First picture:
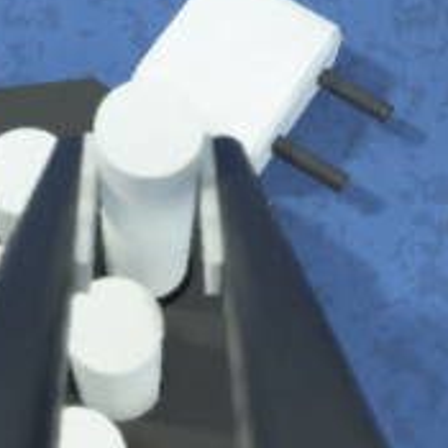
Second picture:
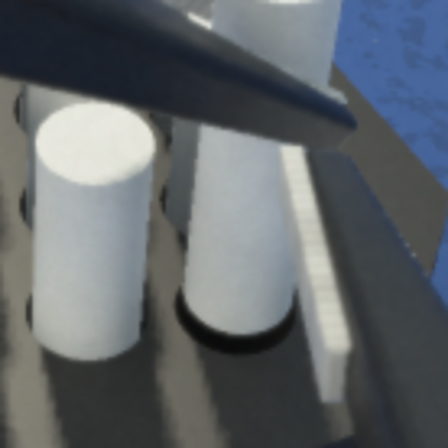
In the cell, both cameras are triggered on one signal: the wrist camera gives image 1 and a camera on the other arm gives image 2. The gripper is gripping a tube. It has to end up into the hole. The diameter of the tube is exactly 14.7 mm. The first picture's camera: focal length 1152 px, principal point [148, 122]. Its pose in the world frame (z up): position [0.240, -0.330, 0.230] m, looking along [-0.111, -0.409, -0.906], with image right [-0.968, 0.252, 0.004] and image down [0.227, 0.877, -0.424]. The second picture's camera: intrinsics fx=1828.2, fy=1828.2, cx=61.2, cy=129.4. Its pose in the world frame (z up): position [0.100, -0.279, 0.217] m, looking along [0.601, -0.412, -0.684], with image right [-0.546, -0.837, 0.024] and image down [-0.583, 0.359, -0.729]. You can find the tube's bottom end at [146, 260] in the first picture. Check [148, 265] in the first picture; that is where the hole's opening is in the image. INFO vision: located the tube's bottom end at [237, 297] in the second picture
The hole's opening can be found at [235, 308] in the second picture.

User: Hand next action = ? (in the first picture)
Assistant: It's lined up and straight, so push it straight in.
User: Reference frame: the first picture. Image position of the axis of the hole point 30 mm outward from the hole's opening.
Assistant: [148, 206]
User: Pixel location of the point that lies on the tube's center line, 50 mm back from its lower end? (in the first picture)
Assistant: [148, 149]
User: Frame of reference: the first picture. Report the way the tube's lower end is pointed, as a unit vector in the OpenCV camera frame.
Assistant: [-0.01, 0.42, 0.91]
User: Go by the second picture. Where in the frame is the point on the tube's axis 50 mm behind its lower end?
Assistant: [275, 13]
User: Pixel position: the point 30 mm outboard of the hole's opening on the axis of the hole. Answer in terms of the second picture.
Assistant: [256, 149]
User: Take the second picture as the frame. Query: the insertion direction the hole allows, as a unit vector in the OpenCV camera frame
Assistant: [-0.02, 0.73, 0.68]
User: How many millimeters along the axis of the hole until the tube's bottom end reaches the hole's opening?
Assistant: 1.8 mm
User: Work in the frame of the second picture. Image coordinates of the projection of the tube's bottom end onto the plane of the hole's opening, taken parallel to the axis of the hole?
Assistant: [235, 305]
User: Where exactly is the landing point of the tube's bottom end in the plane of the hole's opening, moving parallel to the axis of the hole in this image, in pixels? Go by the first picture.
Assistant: [146, 264]
